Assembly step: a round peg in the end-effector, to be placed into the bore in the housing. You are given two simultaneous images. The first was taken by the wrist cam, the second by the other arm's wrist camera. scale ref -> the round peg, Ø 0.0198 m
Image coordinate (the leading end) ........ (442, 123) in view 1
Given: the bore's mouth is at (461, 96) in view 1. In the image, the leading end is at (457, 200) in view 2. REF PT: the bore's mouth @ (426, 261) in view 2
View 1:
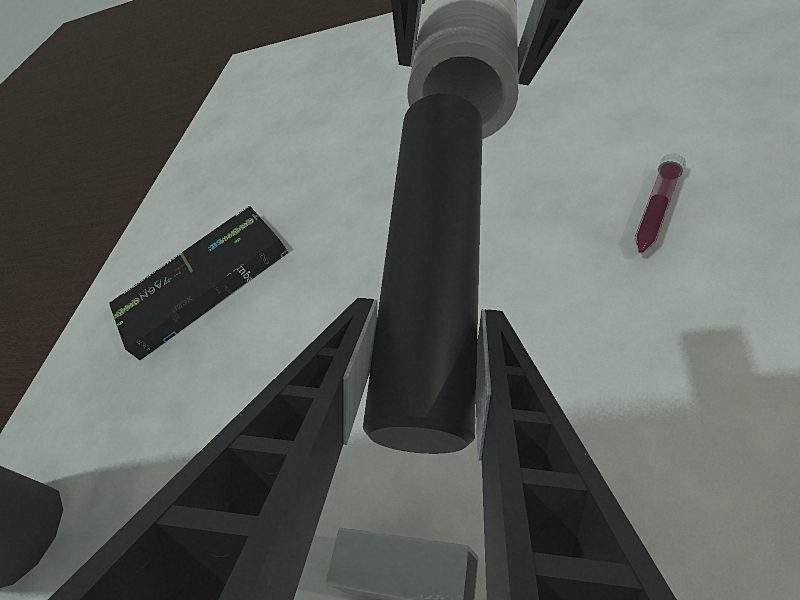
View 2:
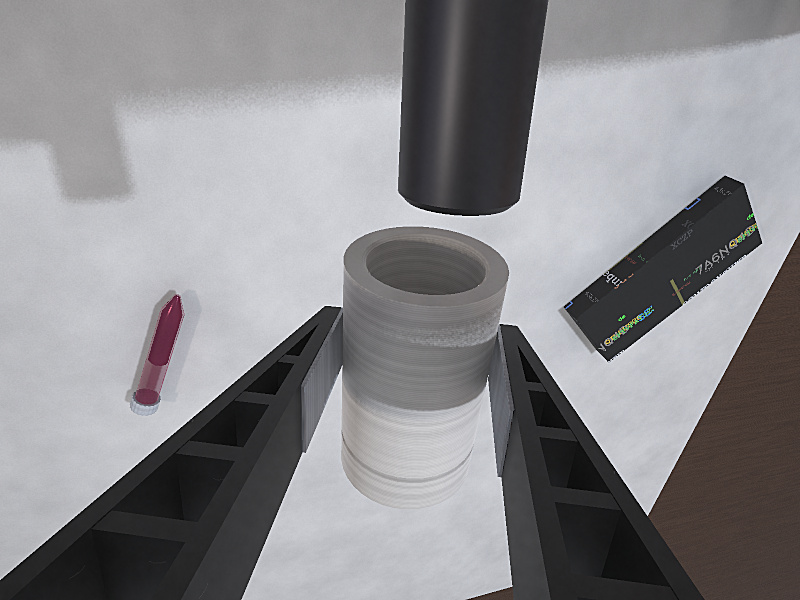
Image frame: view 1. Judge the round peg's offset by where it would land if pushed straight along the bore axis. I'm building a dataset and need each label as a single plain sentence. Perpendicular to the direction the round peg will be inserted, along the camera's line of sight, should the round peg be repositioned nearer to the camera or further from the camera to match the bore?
It should be repositioned nearer to the camera.

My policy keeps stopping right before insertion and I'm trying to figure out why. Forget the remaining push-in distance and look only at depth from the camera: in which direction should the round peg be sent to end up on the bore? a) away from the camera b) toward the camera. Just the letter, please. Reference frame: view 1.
b

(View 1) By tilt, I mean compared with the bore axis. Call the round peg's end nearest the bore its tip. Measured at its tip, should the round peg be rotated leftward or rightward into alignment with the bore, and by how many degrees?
Rightward, 1.7°

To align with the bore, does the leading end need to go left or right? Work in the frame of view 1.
Right

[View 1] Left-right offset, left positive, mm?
4.1 mm

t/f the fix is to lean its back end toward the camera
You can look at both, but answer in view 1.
true
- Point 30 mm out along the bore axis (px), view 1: (454, 171)
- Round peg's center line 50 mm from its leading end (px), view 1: (429, 294)
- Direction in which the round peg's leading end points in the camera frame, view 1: [0.10, -0.87, 0.49]
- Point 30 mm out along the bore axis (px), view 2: (446, 77)
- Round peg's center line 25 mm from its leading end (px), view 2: (473, 29)
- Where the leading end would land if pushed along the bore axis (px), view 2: (449, 261)
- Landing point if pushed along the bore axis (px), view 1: (446, 97)
